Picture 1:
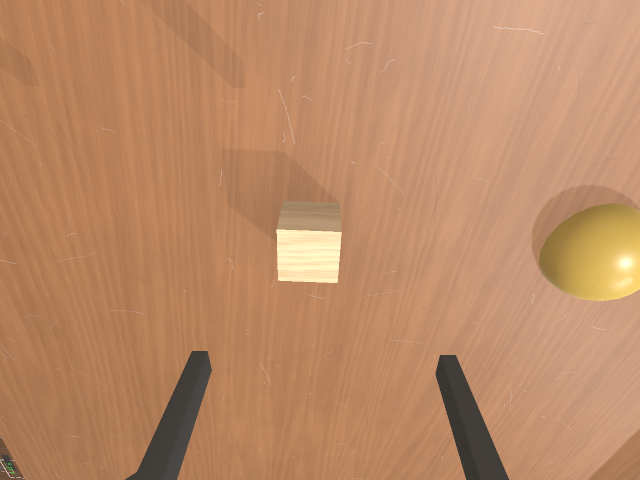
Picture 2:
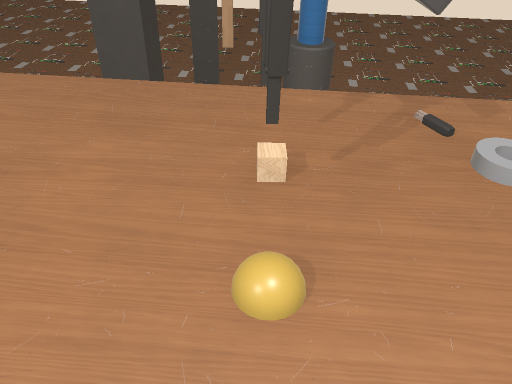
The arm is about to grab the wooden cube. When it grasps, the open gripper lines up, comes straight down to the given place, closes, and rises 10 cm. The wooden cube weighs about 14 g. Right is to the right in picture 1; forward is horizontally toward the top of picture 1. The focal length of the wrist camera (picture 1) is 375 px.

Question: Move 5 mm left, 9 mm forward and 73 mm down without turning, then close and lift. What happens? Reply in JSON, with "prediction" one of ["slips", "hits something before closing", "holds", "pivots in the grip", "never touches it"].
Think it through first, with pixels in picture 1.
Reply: Open fingertips: (236, 231) and (394, 233)
Their height above the table: 11 mm
Way in: clear.
The fingers overlap it by 18 mm from their tips.
Width at the pads: 28 mm
Once gripped, the pads press on it head-on.
Weight: about 14 g
Center of mass: (309, 240), 3 mm horizontally from the middle of where it's gripped
The pads can hold that.
Answer: {"prediction": "holds"}

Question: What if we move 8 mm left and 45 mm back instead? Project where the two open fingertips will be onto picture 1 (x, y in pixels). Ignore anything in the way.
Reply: (206, 433) and (398, 436)

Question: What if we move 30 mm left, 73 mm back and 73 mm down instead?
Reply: (211, 344) and (339, 346)
